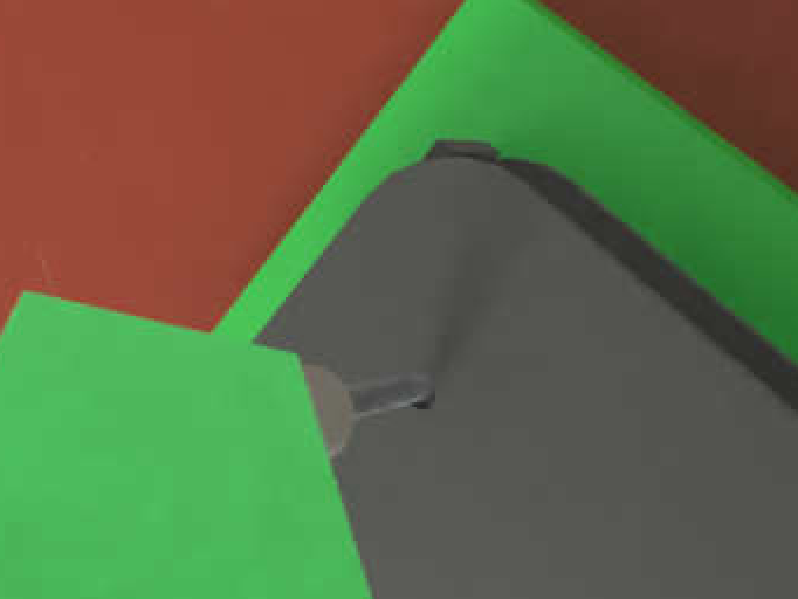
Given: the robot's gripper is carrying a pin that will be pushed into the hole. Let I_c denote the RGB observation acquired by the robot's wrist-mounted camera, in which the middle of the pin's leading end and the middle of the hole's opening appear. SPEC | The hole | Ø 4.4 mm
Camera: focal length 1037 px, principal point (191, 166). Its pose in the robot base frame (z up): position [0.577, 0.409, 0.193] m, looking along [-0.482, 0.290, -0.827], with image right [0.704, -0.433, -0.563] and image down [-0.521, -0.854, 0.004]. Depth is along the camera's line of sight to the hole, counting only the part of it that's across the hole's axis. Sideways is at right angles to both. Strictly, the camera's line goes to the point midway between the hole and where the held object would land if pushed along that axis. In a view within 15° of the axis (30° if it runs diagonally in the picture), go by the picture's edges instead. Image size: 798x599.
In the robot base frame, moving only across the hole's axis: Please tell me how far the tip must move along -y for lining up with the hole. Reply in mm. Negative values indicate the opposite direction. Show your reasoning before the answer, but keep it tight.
Move toward the bottom of the picture ≈ 0.8 mm, along [-0.02, -1.00, 0.00]
Move to the far side ≈ 2.7 mm, along [-1.00, 0.02, 0.00]
y: 0.8 × -1.0 + 2.7 × 0.02 = -0.7 mm
Answer: 0.7
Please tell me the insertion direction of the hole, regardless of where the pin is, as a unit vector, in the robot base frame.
[0.00, 0.00, -1.00]
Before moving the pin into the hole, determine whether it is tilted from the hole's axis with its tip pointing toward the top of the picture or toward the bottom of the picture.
down
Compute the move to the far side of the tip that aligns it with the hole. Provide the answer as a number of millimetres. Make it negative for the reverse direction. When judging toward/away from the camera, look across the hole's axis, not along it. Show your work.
Tip at (432, 382), hole at (420, 394)
Gap along the axis ≈ 0.2 mm
Pushed straight in, it lands at (433, 382)
Its miss has a component of 16.8 px to the near side
Scale that way ≈ 6.33 px/mm
Offset = 16.8 / 6.33 = 2.7 mm
Answer: 2.7
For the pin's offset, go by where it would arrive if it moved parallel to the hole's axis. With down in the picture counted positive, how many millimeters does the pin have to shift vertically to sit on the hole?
0.8 mm
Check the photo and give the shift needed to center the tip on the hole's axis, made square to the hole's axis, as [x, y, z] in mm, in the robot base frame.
[-2.7, -0.7, 0.0]
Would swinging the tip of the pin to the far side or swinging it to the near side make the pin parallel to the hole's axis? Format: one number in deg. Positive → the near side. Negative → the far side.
4
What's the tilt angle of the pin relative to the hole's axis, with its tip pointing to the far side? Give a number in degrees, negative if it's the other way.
4
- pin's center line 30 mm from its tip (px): (345, 404)
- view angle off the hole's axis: 25 degrees
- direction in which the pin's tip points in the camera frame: [0.54, 0.09, 0.84]
